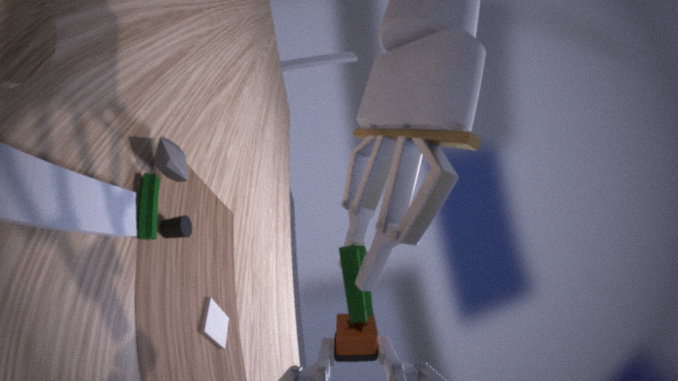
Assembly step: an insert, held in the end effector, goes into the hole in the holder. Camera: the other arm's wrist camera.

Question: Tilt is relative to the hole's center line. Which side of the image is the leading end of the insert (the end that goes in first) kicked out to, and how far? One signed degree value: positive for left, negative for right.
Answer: -8.3°
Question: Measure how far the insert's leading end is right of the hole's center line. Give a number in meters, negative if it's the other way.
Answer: 0.0026
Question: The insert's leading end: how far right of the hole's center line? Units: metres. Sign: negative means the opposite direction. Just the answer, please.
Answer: 0.0026
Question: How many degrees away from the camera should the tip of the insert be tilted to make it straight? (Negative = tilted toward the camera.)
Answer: 3.7°
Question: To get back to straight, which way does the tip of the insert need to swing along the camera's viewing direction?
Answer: Away from the camera
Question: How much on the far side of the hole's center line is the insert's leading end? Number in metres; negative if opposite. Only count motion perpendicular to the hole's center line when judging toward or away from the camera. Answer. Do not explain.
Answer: 0.0020
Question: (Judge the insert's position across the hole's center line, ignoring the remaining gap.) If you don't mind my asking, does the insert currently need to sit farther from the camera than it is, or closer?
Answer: closer
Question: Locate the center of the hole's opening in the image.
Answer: (356, 324)
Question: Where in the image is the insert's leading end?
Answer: (360, 318)
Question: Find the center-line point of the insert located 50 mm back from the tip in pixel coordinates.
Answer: (351, 251)
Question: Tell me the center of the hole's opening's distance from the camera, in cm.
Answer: 18.4 cm
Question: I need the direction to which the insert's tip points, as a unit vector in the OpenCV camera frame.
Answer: [0.14, 0.99, 0.07]
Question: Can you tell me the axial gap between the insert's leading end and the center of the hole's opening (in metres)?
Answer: 0.0041 m
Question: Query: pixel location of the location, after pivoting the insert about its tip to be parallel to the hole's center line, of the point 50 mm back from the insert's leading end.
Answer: (362, 253)
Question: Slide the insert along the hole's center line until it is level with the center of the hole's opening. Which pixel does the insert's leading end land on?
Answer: (360, 322)
